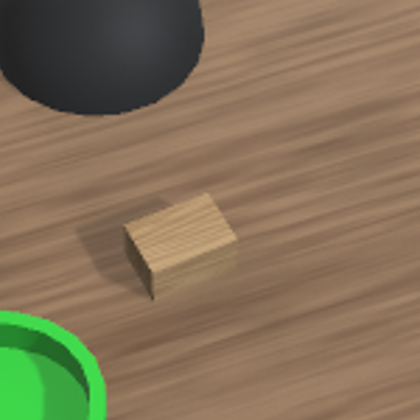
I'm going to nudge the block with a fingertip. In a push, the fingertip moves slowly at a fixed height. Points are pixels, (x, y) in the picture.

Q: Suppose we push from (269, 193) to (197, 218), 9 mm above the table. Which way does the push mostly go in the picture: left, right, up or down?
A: left

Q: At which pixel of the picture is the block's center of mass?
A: (180, 246)

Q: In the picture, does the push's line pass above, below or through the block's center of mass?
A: Above it

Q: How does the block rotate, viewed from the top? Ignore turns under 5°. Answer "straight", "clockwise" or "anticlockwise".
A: anticlockwise
